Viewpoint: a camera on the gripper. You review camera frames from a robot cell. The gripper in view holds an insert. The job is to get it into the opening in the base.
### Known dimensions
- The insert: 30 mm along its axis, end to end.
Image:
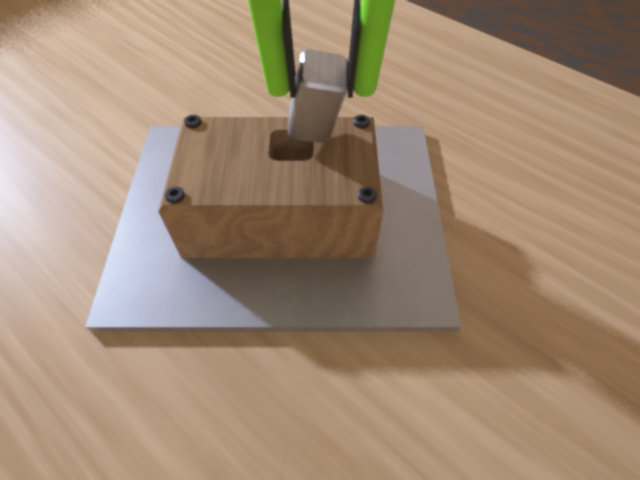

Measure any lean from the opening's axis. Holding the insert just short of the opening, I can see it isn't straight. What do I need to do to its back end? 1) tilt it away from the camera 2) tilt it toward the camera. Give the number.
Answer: 1

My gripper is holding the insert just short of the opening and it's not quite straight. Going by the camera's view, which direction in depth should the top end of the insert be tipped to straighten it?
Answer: Away from the camera
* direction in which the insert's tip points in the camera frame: [-0.20, 0.39, 0.90]
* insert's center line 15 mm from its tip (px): (316, 98)

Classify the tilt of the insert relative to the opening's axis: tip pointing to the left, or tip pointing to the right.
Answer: left
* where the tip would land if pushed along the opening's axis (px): (309, 135)
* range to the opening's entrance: 17.5 cm
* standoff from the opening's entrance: 4.9 mm

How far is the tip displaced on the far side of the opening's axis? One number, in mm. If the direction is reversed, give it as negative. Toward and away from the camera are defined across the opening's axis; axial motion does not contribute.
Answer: 4.8

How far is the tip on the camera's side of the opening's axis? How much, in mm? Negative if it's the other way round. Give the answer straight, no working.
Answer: -4.8
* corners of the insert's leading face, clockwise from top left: (291, 108), (327, 113), (326, 143), (289, 138)

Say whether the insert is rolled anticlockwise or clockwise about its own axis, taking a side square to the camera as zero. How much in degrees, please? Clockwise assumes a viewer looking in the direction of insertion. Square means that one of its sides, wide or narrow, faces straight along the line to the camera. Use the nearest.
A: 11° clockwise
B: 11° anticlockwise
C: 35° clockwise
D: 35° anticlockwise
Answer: B
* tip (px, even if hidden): (309, 125)
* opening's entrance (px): (291, 144)
